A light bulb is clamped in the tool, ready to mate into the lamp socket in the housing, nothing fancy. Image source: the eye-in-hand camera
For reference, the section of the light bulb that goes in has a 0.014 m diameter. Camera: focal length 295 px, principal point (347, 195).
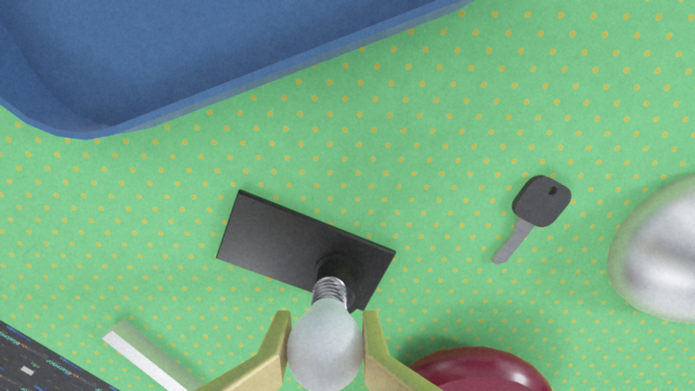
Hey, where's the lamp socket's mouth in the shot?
(337, 297)

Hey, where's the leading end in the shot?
(329, 289)

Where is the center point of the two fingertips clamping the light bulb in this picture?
(327, 326)

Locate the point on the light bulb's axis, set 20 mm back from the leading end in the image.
(327, 325)

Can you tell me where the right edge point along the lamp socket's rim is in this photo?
(354, 298)

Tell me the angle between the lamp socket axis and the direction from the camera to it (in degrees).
38.3

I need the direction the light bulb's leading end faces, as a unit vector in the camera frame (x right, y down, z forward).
[-0.01, -0.33, 0.94]

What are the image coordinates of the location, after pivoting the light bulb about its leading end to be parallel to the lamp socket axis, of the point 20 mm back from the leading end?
(327, 325)

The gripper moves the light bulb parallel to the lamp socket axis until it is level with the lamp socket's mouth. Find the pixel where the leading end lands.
(330, 289)

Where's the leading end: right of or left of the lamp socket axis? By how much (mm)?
3 mm left

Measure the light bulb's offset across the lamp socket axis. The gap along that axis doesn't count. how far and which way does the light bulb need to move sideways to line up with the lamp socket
3 mm right

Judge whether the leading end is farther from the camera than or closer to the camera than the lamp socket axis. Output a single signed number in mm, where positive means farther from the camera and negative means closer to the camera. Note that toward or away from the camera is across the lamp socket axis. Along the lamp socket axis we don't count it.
-4

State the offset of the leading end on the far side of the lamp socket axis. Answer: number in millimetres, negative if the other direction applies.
-4
